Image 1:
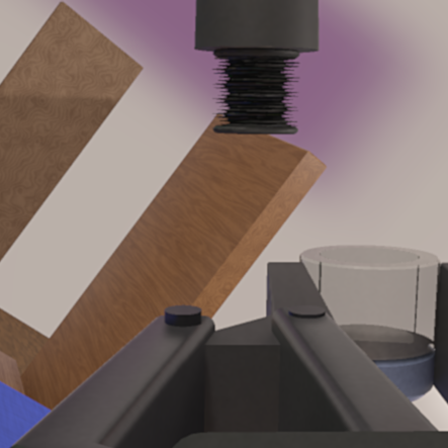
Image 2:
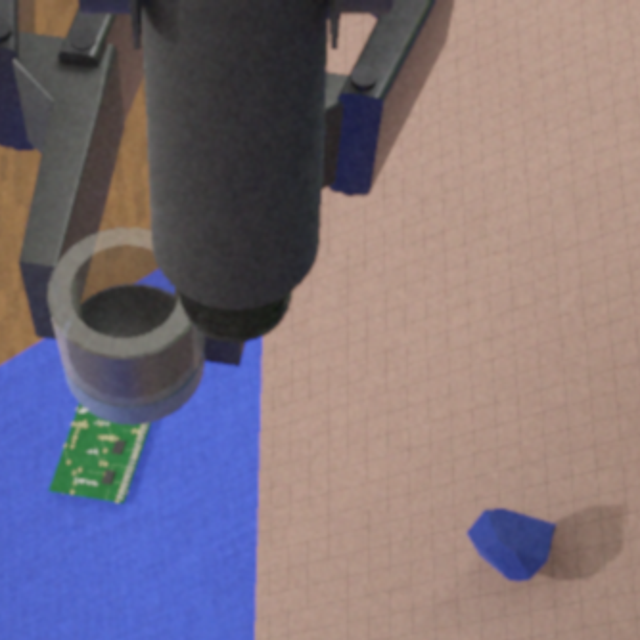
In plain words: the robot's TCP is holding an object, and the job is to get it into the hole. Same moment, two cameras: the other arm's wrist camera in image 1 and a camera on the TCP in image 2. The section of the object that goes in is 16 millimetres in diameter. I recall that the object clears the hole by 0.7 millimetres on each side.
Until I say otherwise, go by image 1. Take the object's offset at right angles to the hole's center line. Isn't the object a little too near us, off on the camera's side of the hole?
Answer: No

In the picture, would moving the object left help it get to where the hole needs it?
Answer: No

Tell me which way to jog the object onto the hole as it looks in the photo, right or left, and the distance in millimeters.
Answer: Right, 20.7 millimeters
